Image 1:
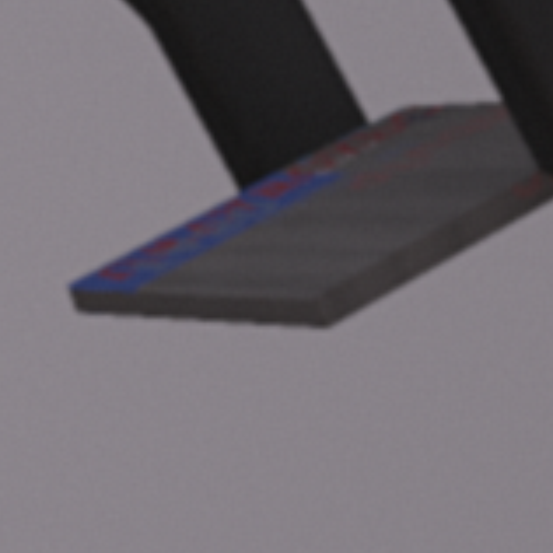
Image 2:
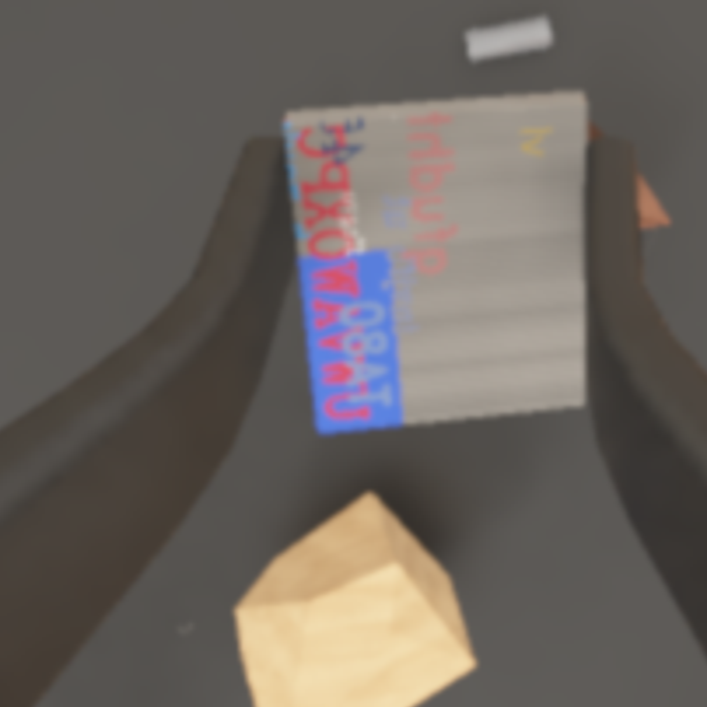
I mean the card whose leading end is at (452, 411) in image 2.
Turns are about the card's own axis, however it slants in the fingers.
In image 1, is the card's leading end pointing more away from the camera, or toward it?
Toward

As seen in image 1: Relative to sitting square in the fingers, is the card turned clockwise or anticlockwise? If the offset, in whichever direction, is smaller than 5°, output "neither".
Clockwise
